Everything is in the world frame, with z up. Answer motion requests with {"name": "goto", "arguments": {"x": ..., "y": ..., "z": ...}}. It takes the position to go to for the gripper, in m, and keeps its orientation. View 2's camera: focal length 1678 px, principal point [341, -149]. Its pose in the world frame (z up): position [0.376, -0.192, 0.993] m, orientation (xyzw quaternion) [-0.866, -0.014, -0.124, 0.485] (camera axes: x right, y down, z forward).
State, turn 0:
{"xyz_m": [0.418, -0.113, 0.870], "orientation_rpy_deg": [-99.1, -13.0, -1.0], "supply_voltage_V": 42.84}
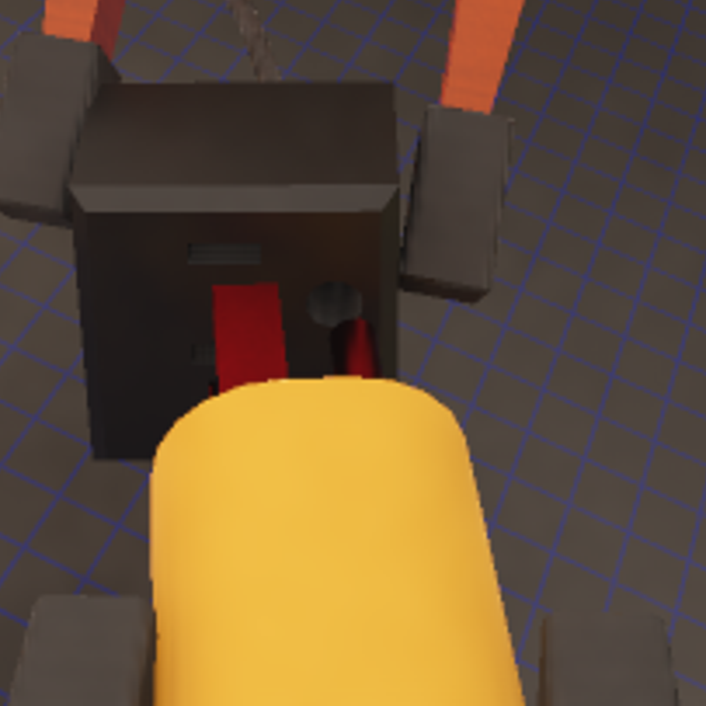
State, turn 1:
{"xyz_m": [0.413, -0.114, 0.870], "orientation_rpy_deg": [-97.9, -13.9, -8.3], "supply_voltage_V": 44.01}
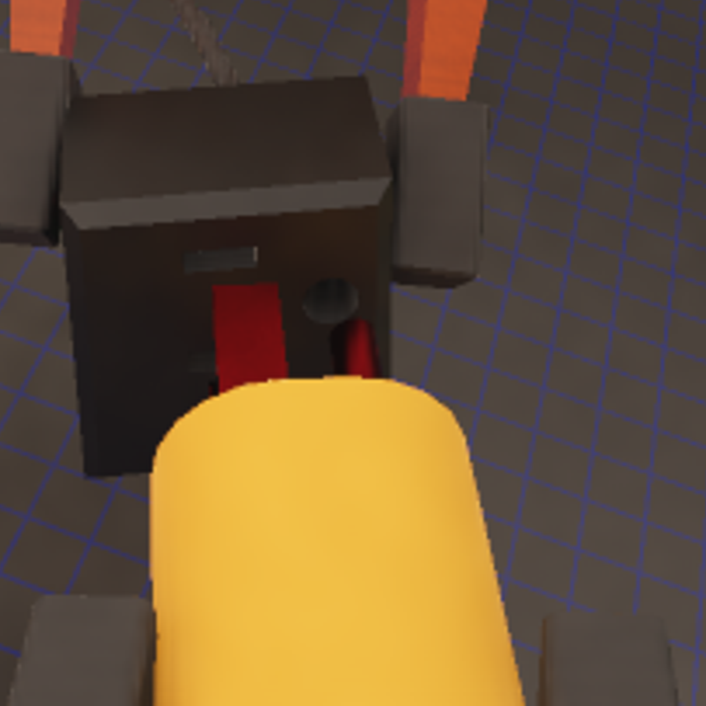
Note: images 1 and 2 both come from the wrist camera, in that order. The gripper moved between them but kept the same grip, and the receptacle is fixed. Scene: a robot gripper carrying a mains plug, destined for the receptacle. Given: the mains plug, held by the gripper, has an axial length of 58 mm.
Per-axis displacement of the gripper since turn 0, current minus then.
[-0.005, -0.001, 0.000]
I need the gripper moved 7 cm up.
{"name": "goto", "arguments": {"x": 0.413, "y": -0.114, "z": 0.940}}
